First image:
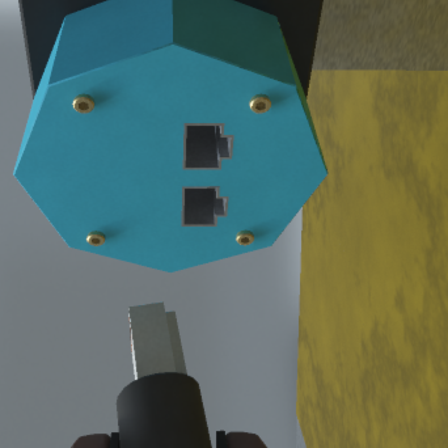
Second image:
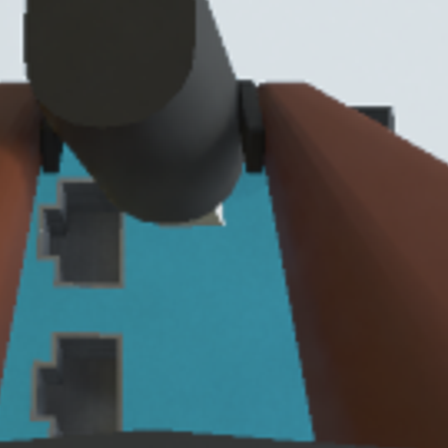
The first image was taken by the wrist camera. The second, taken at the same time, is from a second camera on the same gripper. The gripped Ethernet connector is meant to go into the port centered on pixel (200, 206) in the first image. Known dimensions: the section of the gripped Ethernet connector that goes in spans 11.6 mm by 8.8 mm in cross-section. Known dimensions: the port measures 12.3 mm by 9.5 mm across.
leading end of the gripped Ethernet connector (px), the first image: (146, 322)
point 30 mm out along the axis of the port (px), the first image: (207, 326)
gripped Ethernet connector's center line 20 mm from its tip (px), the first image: (162, 429)
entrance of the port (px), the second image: (90, 232)
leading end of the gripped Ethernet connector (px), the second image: (191, 171)
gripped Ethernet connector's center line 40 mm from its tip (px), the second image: (125, 53)
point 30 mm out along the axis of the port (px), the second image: (80, 165)
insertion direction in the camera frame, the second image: [0.00, 0.43, 0.90]
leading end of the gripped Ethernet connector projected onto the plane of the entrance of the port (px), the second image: (185, 236)
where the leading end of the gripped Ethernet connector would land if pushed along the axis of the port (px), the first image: (149, 205)
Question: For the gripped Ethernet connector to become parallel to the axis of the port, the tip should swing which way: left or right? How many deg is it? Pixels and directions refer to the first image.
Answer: right, 9°
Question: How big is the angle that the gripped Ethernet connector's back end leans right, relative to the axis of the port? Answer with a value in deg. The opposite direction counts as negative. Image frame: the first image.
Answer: +9
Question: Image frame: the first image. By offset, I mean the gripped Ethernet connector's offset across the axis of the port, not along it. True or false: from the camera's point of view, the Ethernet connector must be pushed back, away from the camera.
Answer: True
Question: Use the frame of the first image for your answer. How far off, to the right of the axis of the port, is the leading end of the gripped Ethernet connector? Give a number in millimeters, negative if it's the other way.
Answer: -12
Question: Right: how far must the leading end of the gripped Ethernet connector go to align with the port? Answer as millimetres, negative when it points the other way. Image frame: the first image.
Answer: +12
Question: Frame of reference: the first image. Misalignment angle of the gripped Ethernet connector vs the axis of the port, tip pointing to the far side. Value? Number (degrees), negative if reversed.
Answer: +1
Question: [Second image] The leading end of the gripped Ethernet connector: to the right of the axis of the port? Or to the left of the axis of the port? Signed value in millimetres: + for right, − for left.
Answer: +12
